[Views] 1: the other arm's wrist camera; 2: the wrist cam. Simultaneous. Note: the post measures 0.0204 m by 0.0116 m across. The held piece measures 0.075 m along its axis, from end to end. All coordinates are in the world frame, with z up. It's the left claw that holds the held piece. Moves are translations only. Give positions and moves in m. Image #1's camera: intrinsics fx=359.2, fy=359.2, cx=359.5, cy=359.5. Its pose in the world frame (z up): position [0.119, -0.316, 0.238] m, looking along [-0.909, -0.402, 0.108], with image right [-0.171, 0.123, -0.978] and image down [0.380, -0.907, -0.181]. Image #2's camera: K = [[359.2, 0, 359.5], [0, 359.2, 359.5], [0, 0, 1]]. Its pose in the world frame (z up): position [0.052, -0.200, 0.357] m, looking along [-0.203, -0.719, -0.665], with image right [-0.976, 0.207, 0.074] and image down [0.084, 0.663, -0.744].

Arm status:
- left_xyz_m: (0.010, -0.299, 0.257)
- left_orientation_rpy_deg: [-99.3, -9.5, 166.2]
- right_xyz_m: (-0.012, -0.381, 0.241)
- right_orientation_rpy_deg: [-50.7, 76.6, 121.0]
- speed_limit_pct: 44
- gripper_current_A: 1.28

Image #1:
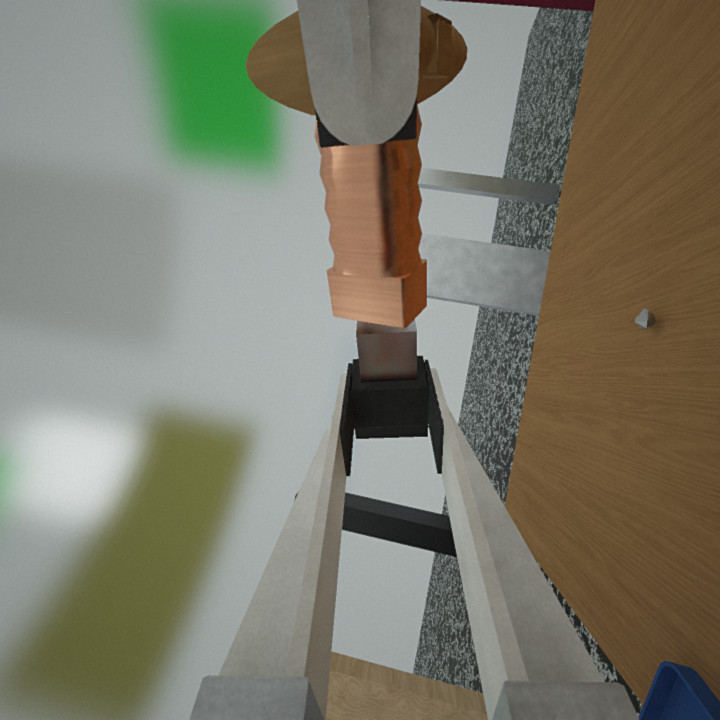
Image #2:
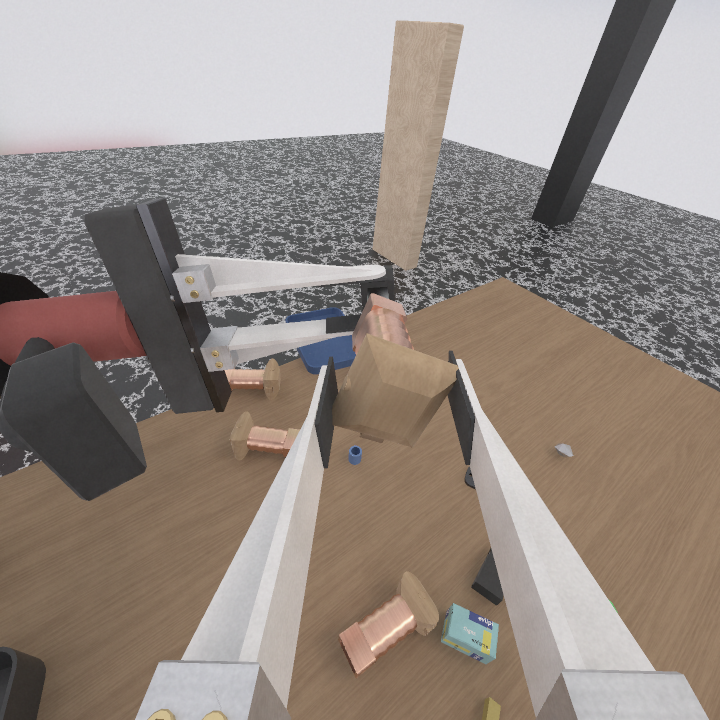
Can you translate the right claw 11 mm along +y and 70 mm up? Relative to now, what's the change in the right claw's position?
(0.000, 0.011, 0.070)
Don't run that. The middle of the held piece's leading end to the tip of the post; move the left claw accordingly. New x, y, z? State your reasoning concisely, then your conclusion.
Now at (0.010, -0.299, 0.257)
Move by (-0.003, -0.005, -0.002)
x: 0.010 - 0.003 = 0.007
y: -0.299 - 0.005 = -0.304
z: 0.257 - 0.002 = 0.255
Answer: (0.007, -0.304, 0.255)
